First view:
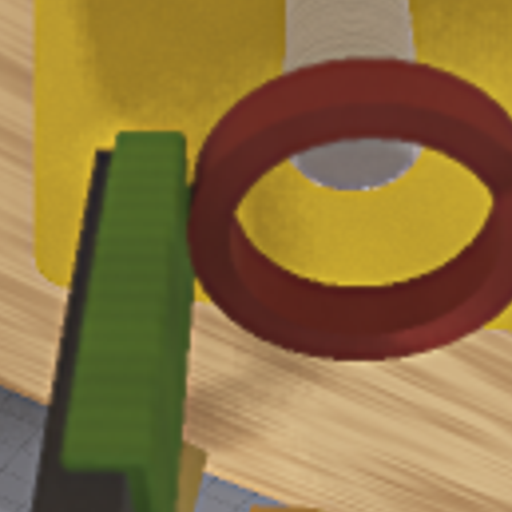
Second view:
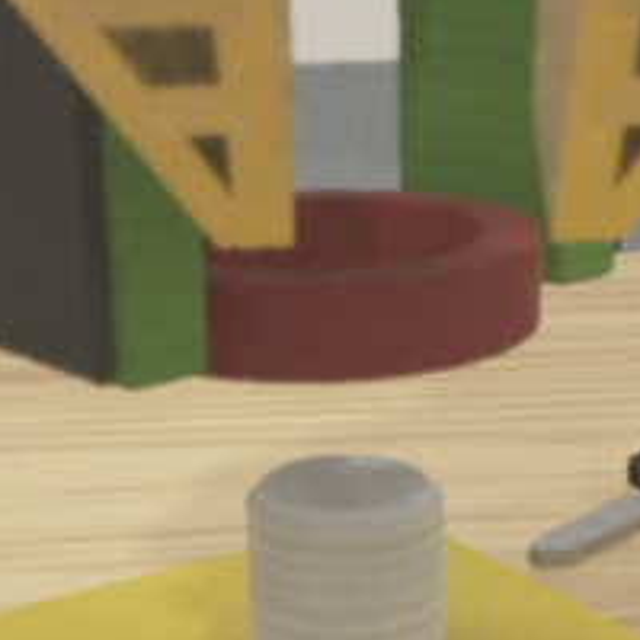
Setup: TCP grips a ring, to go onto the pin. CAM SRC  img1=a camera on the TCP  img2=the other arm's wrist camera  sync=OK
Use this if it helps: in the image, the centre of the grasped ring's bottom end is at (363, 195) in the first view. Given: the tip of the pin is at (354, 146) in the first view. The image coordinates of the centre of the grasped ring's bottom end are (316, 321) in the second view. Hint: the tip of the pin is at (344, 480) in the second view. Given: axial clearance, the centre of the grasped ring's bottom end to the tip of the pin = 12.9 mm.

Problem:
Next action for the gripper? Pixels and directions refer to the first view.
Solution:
It's lined up and straight, so slide it straight on.
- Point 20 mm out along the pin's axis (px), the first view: (360, 267)
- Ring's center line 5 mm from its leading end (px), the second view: (314, 261)
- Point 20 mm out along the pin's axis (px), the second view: (340, 245)
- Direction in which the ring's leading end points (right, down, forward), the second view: [0.02, 0.95, 0.32]
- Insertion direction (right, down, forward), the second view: [0.02, 0.95, 0.32]
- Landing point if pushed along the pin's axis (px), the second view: (319, 468)
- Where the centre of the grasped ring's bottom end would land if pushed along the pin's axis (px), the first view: (359, 120)
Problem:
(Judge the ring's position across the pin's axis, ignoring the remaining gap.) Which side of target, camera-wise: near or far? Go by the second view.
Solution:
Far.
